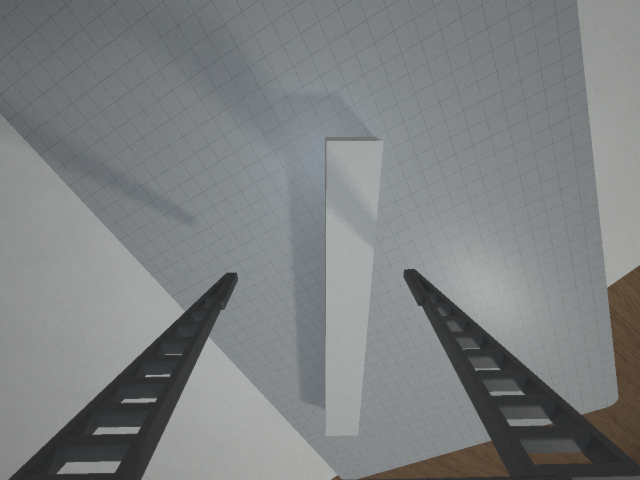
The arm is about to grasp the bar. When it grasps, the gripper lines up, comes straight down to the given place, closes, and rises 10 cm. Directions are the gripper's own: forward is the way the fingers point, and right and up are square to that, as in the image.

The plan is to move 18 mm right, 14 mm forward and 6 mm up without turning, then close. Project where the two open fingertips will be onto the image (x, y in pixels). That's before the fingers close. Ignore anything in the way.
(268, 257) and (425, 254)

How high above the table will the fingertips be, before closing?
19 mm

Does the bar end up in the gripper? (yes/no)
yes
